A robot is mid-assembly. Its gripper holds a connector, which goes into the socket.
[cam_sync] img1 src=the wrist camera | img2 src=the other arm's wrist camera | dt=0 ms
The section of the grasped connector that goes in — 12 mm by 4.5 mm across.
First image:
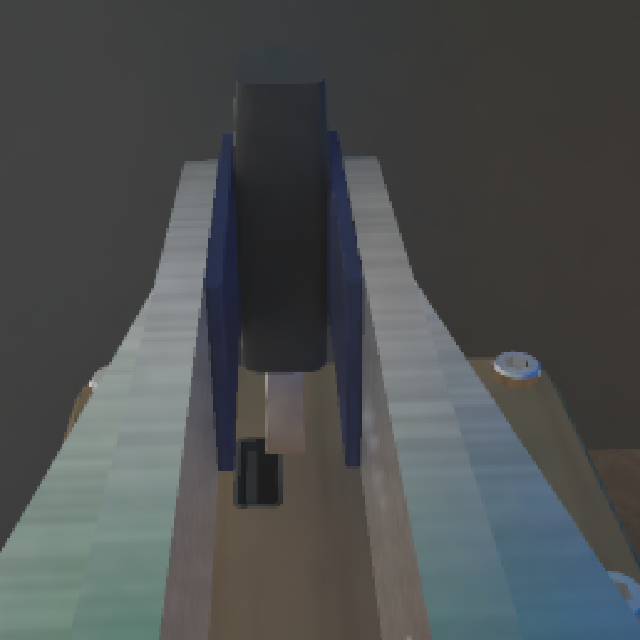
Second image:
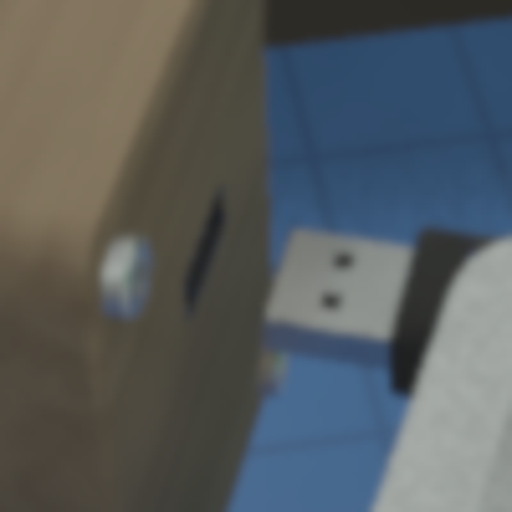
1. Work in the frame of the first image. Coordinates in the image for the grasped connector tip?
(285, 423)
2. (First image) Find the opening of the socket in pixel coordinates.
(258, 470)
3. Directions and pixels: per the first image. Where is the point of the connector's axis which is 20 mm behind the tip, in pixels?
(283, 278)
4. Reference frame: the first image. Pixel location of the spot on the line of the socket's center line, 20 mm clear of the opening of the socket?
(251, 332)
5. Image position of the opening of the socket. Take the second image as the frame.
(204, 252)
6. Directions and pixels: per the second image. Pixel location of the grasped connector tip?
(277, 288)
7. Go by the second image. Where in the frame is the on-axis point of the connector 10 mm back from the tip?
(382, 305)
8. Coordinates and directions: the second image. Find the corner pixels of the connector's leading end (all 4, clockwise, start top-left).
(292, 226), (292, 260), (262, 351), (261, 317)
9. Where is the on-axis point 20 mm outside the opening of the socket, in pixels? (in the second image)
(417, 284)
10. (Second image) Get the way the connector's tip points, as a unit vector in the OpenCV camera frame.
[-0.97, -0.16, 0.18]
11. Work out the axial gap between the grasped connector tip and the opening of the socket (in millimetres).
6.8 mm
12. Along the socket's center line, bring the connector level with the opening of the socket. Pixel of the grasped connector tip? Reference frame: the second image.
(207, 277)
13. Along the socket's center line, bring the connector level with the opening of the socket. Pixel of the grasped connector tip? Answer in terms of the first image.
(286, 468)
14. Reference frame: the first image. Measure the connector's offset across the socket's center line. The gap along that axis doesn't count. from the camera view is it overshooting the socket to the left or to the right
to the right
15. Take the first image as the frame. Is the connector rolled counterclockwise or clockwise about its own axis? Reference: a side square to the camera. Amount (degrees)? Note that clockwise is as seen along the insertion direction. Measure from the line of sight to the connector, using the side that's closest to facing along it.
0°
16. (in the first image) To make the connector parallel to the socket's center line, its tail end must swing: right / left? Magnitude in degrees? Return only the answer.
left, 1°
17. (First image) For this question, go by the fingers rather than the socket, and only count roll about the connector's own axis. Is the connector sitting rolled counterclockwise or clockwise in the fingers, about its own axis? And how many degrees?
0°
